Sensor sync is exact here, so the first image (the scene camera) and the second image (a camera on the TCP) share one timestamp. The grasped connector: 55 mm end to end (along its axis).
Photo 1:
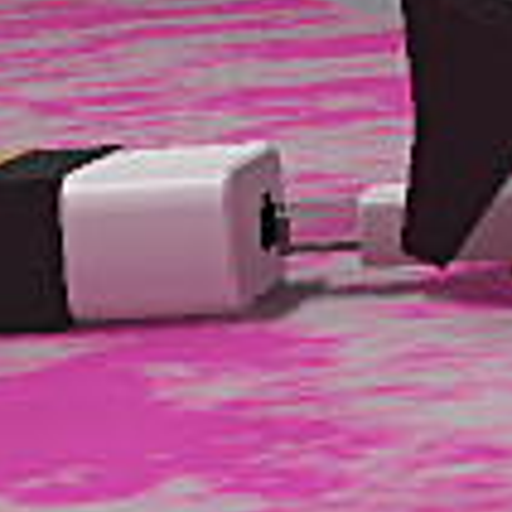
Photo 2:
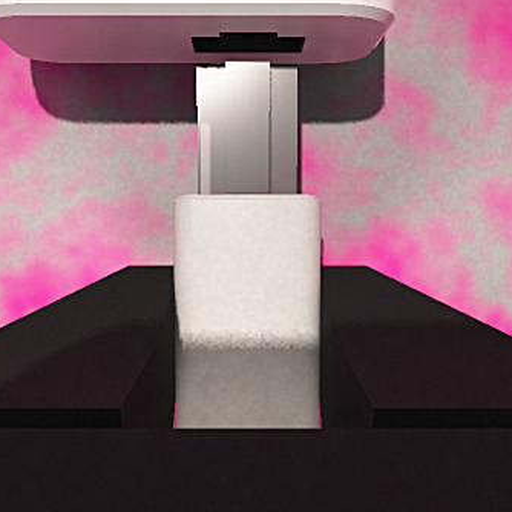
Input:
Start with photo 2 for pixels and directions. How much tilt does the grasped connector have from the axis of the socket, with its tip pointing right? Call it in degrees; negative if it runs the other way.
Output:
0
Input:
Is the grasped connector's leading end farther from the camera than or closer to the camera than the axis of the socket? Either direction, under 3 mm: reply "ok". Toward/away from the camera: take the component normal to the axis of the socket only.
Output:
ok
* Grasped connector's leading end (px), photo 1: (283, 232)
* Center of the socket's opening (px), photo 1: (268, 226)
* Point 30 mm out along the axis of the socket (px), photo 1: (435, 216)
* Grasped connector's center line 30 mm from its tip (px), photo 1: (450, 221)
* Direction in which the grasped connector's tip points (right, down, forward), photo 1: [-1.00, 0.07, 0.07]
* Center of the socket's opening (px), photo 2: (248, 45)
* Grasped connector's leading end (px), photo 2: (247, 69)
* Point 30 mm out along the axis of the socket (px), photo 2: (248, 300)
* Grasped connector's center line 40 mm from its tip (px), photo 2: (247, 400)
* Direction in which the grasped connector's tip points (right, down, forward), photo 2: [0.00, -0.99, -0.11]
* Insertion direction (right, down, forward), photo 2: [0.00, -0.99, -0.11]
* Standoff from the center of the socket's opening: 2.6 mm
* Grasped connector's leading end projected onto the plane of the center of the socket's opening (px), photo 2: (247, 47)
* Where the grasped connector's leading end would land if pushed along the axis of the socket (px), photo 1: (268, 232)
